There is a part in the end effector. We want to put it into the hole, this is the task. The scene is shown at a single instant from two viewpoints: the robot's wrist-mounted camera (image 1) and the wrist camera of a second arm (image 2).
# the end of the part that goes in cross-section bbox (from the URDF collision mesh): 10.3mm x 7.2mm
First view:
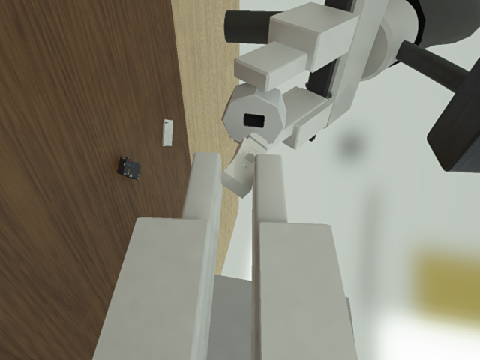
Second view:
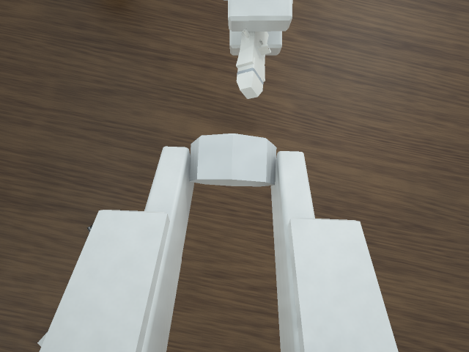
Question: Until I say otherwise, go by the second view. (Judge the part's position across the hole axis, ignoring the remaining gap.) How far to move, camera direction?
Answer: 4.4 mm away from the camera.
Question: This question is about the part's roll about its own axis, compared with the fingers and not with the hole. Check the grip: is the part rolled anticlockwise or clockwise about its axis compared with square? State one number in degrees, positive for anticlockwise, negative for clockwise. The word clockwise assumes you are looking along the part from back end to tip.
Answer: -30
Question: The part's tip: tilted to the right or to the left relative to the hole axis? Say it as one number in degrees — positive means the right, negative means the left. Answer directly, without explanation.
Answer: -3
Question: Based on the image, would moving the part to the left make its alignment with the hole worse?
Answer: No
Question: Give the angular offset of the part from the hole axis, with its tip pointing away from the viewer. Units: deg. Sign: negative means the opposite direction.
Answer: -11
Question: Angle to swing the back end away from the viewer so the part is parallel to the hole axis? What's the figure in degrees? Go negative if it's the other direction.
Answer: -11
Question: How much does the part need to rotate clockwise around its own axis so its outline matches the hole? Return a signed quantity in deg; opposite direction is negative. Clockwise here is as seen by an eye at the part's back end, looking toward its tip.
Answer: -29
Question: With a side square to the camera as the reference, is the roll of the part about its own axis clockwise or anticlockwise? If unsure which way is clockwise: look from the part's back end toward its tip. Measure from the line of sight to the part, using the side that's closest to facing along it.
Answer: clockwise
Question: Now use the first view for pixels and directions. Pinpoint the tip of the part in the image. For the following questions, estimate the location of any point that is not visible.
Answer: (258, 139)
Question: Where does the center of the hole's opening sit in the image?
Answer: (253, 120)
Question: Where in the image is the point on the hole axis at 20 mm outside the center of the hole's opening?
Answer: (248, 145)
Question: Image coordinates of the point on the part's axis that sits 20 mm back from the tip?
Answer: (244, 165)
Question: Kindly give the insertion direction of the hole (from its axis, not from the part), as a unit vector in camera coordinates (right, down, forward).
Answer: [0.16, -0.72, 0.67]
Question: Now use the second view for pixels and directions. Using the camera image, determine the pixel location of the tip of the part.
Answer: (249, 93)
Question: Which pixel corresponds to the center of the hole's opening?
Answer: (238, 143)
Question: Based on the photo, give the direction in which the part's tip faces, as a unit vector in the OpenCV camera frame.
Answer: [-0.10, 0.95, -0.28]
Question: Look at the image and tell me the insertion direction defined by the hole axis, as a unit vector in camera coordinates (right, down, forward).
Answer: [-0.04, 0.99, -0.10]
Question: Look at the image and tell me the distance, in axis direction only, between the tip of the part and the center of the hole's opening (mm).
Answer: 19.3
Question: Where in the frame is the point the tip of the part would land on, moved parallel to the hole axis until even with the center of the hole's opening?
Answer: (247, 141)
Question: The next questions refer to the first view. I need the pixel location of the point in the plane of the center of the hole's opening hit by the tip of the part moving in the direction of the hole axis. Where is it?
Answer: (262, 116)
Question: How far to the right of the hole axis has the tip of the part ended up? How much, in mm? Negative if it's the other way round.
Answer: 4.1
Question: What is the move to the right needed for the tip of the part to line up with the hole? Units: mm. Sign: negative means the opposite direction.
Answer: -4.1
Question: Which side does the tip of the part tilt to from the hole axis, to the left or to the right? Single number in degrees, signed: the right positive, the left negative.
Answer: 11
